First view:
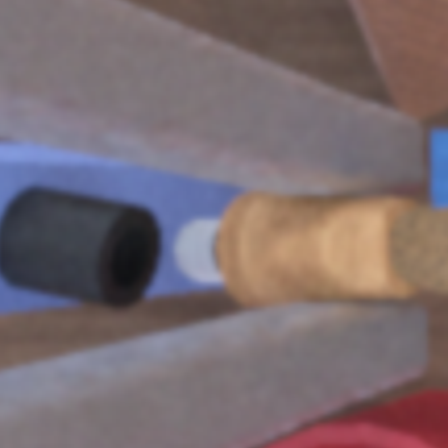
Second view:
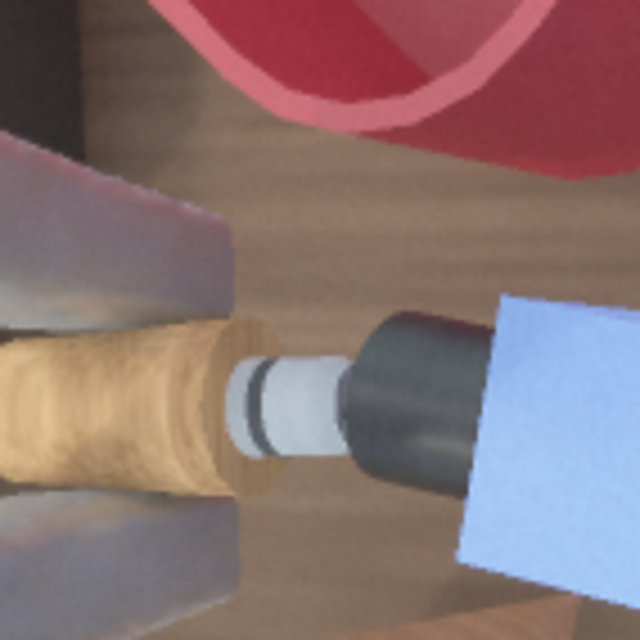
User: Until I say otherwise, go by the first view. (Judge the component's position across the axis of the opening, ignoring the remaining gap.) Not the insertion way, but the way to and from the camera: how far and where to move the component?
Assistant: 2.7 mm closer to the camera

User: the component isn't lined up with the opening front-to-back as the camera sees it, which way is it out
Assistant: back, away from the camera

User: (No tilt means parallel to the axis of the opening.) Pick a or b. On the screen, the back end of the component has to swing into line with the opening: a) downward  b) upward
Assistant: a

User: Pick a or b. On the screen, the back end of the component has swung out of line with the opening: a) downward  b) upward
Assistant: b

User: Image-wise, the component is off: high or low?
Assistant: High

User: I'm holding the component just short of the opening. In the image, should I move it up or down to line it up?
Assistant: down

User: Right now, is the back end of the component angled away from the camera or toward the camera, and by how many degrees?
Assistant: Toward the camera, 10 degrees

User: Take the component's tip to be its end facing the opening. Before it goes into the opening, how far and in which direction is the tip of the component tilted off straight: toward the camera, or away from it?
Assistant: 10° away from the camera

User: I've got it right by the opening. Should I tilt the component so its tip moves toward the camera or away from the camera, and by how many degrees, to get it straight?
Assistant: Tip toward the camera, 10°
